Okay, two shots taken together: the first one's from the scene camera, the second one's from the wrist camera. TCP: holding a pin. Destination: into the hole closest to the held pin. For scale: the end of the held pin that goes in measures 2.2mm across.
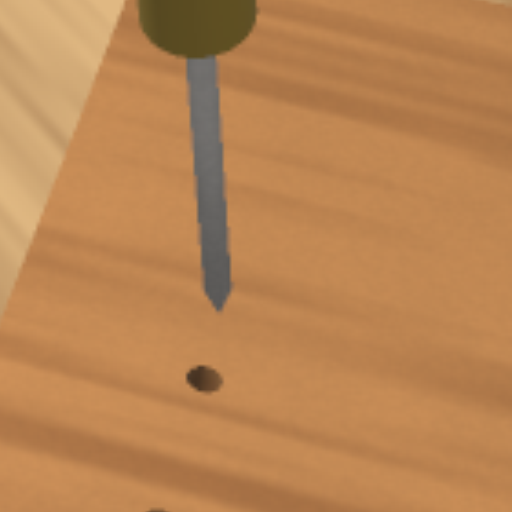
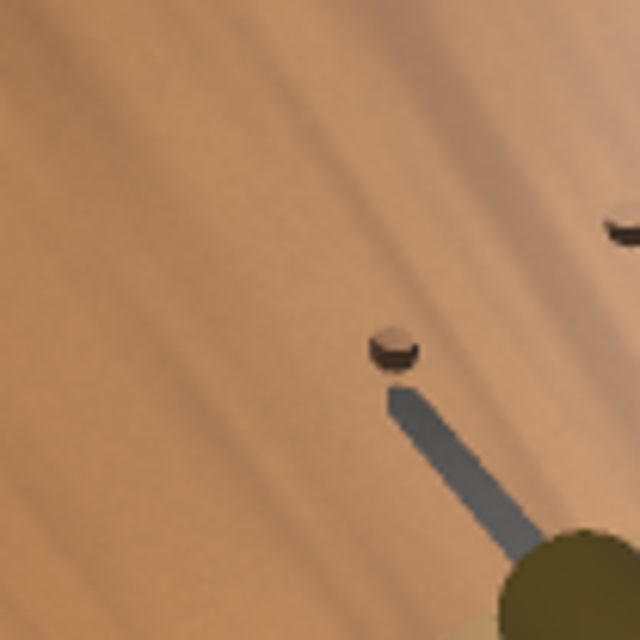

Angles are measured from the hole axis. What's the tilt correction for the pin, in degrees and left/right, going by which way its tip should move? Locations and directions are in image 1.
8° left
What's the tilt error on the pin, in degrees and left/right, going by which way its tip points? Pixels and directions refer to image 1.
8° right
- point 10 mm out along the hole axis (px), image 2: (387, 401)
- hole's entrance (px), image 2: (393, 350)
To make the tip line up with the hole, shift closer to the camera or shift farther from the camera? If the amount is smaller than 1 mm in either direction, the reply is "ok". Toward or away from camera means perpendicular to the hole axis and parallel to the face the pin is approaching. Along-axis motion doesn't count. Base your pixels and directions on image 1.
ok
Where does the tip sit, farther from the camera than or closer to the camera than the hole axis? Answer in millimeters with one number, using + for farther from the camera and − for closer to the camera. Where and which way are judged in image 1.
-0.3
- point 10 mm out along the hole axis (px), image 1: (222, 291)
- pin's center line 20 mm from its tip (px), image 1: (208, 160)
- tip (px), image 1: (219, 310)
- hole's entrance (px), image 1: (204, 379)
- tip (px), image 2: (391, 388)
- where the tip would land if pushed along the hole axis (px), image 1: (204, 381)
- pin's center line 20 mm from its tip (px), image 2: (483, 496)
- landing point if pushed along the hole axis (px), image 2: (396, 347)
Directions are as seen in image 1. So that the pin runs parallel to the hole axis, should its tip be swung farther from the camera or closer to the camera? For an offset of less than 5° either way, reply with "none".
closer
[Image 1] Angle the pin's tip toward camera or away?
toward
